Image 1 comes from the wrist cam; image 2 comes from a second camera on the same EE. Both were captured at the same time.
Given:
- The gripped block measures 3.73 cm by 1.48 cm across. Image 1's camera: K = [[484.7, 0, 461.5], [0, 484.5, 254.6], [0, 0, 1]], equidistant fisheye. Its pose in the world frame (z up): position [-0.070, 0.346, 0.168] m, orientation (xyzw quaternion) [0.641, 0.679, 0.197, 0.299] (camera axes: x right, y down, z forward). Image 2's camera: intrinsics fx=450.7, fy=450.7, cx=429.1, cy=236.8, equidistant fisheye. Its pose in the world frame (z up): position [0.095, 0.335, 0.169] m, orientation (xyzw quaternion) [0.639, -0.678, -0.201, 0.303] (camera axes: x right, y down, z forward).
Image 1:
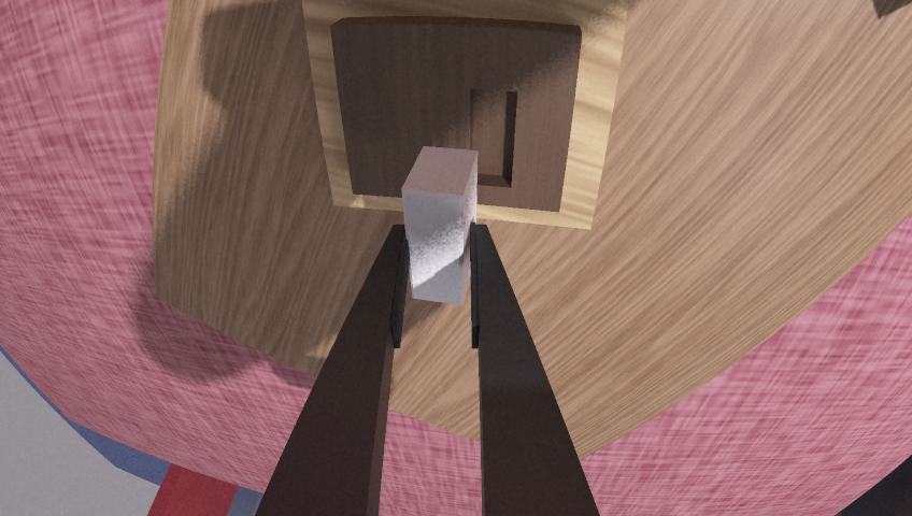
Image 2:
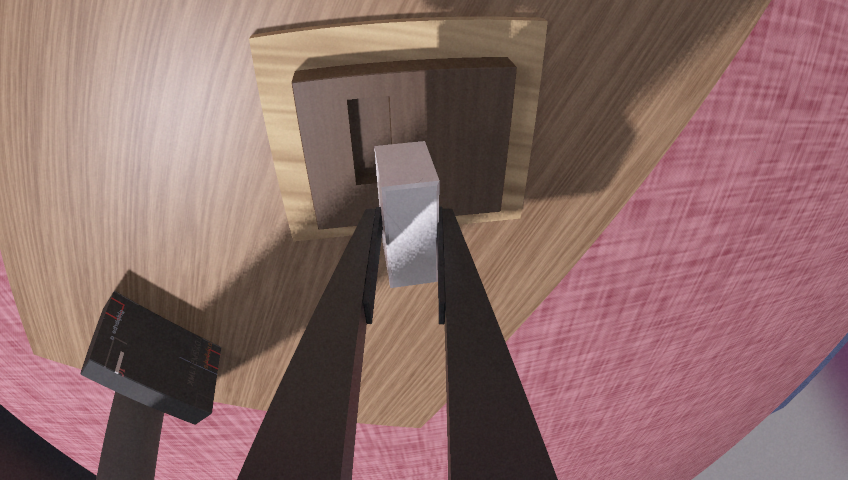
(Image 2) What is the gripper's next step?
Shift the gripped block 7.8 mm left and 1.4 mm away from the camera. Then slide it straight in.
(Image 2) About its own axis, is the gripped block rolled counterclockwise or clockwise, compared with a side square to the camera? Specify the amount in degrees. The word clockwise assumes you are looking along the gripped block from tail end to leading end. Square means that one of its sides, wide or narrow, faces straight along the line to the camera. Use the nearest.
9° clockwise
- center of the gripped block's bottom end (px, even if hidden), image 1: (452, 203)
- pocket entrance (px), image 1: (492, 140)
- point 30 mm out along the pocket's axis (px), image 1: (481, 186)
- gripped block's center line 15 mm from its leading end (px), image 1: (440, 235)
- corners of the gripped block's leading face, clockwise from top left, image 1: (427, 147), (475, 151), (473, 251), (432, 246)
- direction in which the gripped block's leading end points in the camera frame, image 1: [0.18, -0.66, 0.73]
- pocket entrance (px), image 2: (371, 142)
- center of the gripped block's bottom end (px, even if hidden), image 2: (401, 193)
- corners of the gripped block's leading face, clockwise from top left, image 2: (377, 147), (421, 142), (422, 234), (384, 238)
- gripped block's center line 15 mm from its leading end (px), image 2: (408, 223)
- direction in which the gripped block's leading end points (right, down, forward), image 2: [-0.18, -0.65, 0.74]
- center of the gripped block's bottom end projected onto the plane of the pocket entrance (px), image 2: (391, 136)
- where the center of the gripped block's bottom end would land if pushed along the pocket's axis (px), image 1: (470, 143)
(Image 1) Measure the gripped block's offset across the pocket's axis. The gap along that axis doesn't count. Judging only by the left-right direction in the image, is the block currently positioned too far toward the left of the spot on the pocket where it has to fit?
Yes
